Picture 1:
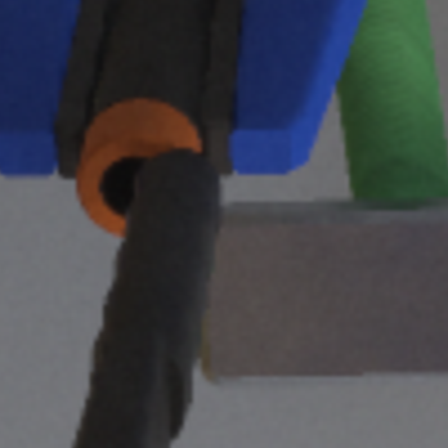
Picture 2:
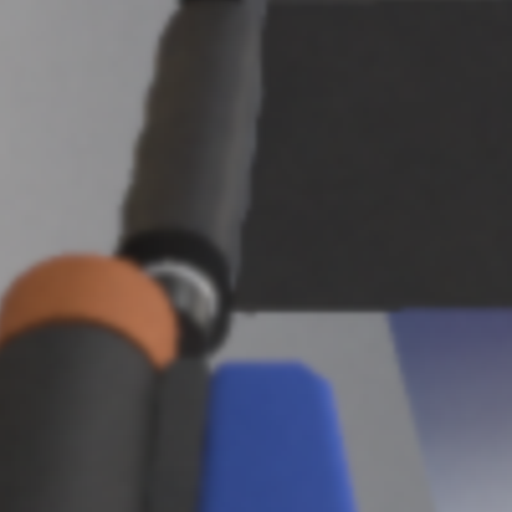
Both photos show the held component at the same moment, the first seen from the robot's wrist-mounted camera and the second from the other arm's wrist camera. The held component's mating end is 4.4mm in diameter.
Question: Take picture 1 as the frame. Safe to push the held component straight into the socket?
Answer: No. Tilt the held component's back end 4.3° further from the camera, pivoting on its tip. Shift the held component 3.2 mm to the left and 1.8 mm further from the camera. Then push it straight in.
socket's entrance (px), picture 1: [135, 188]
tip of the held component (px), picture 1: [183, 175]
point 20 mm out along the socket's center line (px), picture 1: [107, 325]
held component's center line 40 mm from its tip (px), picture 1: [130, 430]
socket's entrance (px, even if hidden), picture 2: [85, 327]
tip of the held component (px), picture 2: [161, 344]
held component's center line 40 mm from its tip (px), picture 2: [217, 26]
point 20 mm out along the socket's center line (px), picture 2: [122, 126]
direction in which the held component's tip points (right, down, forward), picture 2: [-0.01, 0.31, -0.95]
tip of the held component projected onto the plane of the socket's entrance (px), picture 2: [161, 347]
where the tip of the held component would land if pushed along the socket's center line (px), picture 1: [184, 173]

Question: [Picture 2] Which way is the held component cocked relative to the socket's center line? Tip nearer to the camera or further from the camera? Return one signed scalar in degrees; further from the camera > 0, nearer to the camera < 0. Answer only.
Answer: -4.3

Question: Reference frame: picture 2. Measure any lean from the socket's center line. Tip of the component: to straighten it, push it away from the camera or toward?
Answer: Away
